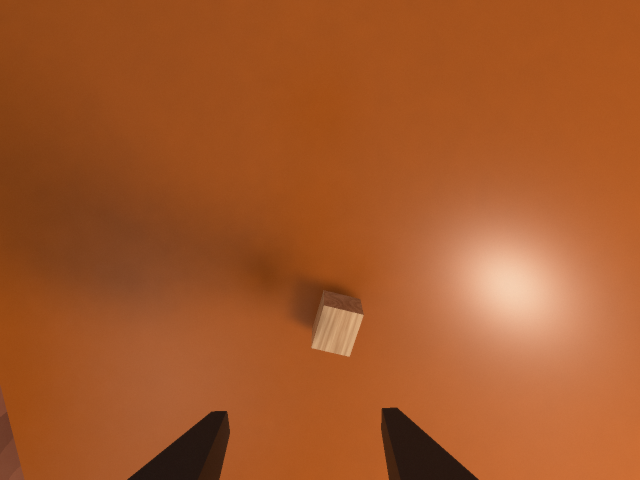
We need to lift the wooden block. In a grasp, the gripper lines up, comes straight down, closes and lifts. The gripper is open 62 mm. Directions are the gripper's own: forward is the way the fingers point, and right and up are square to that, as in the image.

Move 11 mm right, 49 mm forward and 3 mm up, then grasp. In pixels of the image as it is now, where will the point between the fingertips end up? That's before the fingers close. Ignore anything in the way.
(329, 342)

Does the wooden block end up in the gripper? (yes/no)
yes

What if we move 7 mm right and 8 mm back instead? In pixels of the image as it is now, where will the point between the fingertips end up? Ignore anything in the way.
(321, 435)

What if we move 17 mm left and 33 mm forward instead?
(272, 369)
